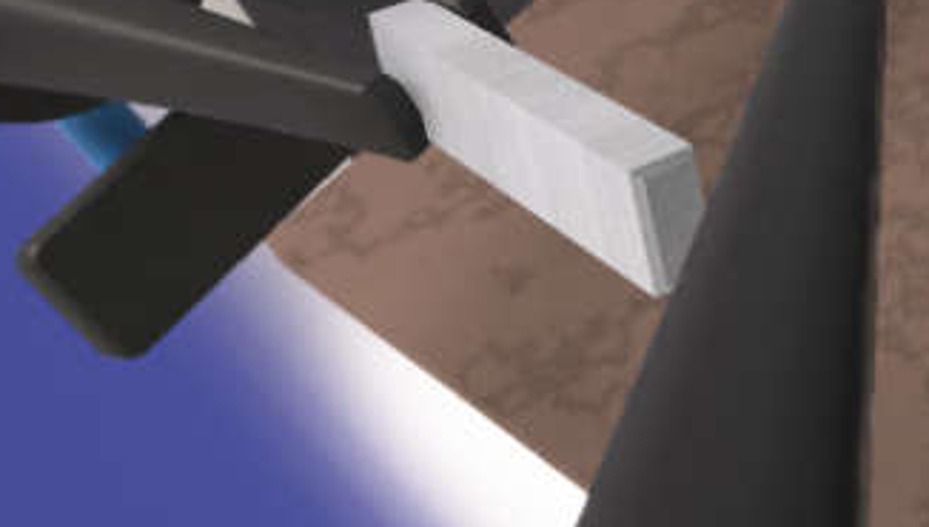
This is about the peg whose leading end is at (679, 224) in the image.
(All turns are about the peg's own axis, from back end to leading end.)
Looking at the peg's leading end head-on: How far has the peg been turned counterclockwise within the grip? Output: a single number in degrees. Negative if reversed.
-20.3
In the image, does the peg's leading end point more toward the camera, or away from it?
Toward
